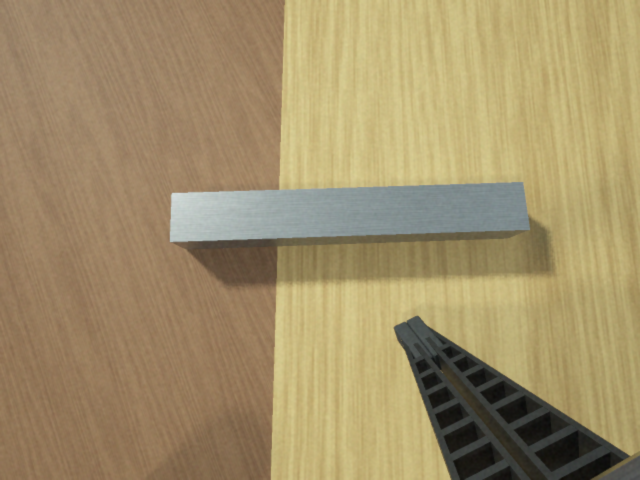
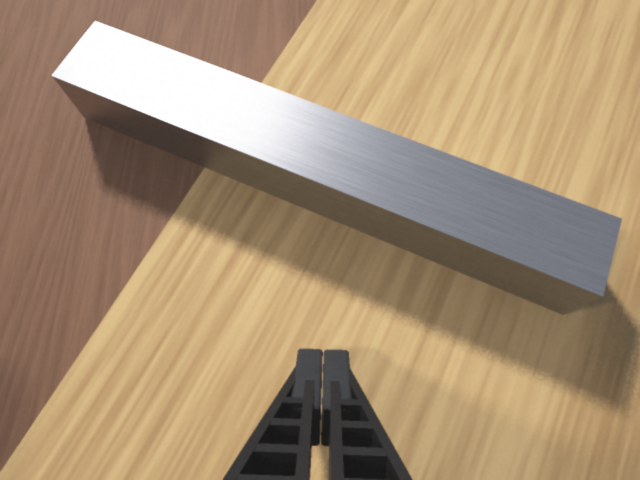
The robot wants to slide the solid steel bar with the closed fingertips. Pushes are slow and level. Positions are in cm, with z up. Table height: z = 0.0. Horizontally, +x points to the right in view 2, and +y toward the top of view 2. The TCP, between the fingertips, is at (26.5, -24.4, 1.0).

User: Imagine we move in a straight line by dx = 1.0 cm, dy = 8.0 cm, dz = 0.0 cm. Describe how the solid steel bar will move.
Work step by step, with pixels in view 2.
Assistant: The push goes from (322, 365) to (351, 116).
In view 2, it goes mostly up.
The center of mass is at (319, 161).
The push's line passes right of the center of mass.
Pushing up, right of the center of mass, turns it counterclockwise.
Answer: It slides, and turns counterclockwise by about 25° (seen from above).

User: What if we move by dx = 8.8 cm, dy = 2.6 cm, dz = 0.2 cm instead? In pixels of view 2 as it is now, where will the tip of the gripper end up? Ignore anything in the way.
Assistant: (630, 271)
